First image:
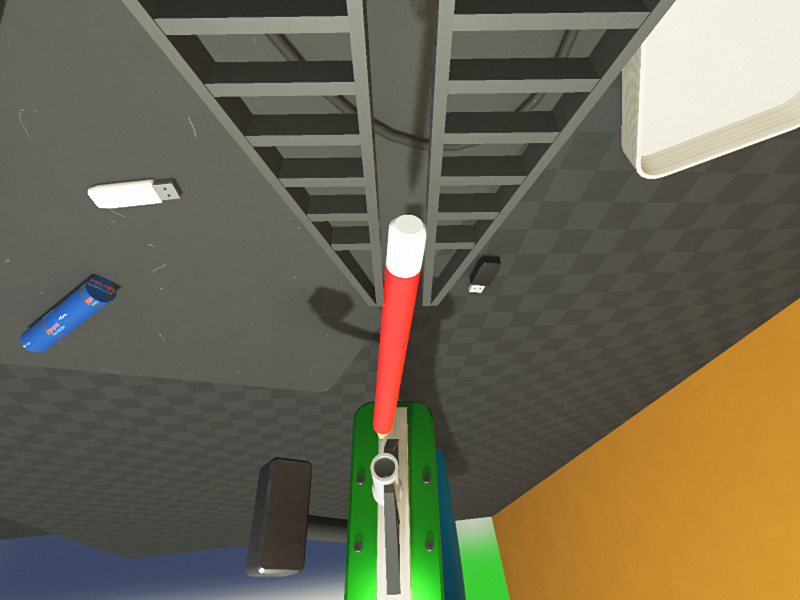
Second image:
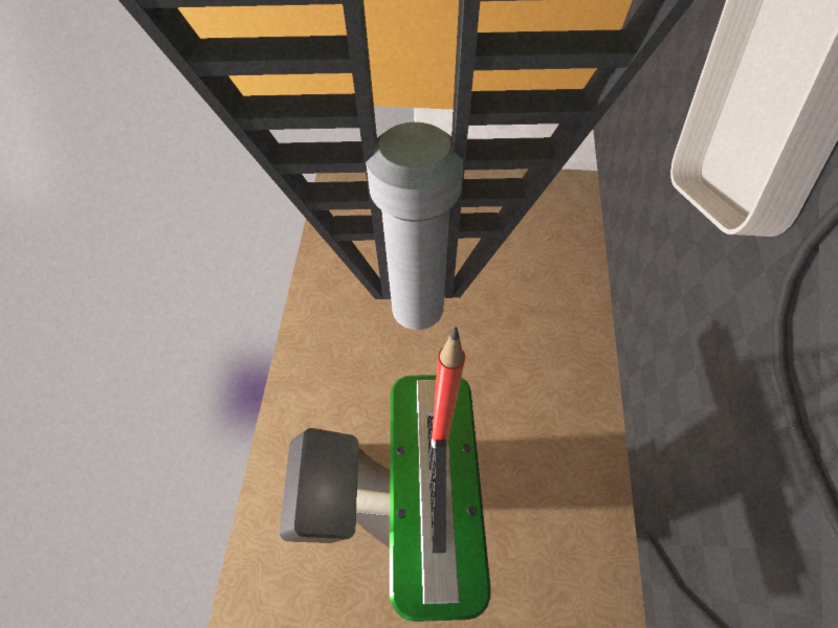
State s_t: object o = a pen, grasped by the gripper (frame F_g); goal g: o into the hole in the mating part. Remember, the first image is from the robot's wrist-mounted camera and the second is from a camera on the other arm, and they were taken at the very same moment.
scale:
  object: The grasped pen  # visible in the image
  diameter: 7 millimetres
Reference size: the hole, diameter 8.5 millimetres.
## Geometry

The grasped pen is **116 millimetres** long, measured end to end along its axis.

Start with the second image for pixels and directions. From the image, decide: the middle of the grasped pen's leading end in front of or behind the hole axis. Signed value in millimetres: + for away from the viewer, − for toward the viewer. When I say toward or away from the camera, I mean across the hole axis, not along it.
-0.5
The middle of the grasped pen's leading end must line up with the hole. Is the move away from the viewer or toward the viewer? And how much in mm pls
Away, 0.5 mm
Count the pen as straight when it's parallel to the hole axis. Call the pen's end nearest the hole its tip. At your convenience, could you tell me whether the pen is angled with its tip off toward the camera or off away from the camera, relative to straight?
Toward
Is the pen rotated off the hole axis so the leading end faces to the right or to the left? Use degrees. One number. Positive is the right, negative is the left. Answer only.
0
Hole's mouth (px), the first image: [384, 466]
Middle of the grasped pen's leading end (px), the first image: [381, 439]
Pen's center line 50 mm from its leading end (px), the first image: [388, 385]
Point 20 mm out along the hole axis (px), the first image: [382, 451]
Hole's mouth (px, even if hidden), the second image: [418, 307]
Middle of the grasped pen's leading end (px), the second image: [455, 328]
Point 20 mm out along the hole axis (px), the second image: [418, 352]
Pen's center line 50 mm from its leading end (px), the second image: [446, 397]
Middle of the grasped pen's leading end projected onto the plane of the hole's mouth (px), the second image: [457, 311]
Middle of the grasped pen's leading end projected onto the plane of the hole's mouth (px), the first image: [381, 445]
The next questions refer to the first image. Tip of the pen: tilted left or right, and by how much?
Left by 5°
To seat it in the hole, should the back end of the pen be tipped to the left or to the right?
left
